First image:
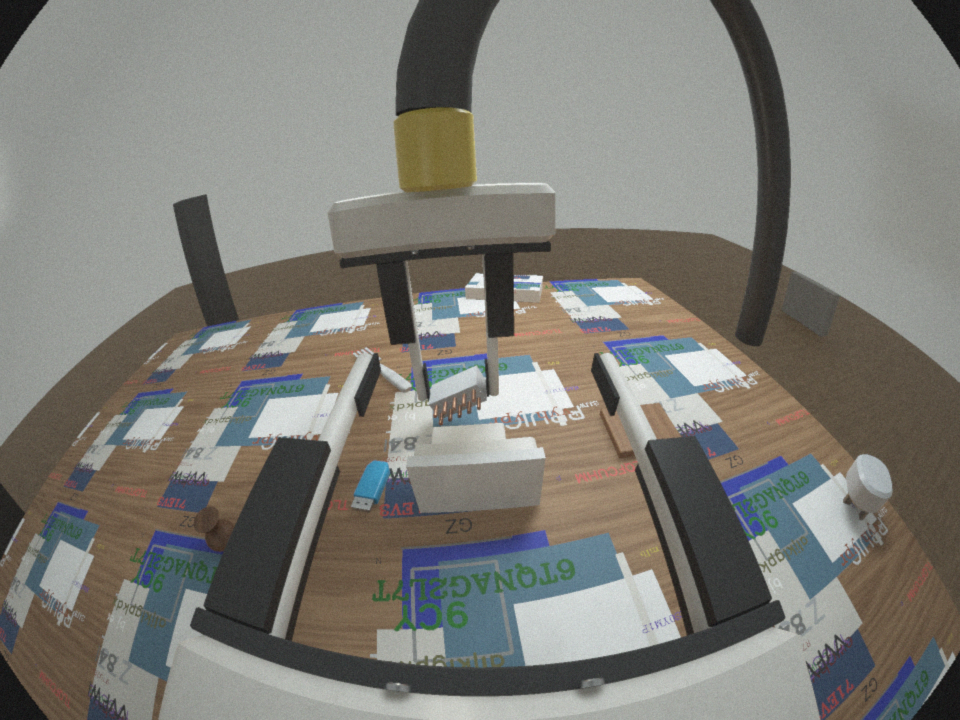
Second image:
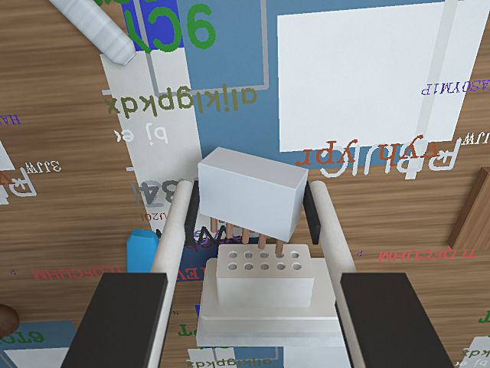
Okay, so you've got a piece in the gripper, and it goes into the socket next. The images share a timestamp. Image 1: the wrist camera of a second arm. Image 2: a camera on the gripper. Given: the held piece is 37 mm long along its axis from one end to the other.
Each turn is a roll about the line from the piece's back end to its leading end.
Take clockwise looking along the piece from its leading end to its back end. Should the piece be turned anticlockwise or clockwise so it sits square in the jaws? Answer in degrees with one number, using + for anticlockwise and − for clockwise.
-24
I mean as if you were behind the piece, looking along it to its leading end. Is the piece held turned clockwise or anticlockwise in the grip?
clockwise
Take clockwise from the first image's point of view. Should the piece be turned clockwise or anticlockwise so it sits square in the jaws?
clockwise
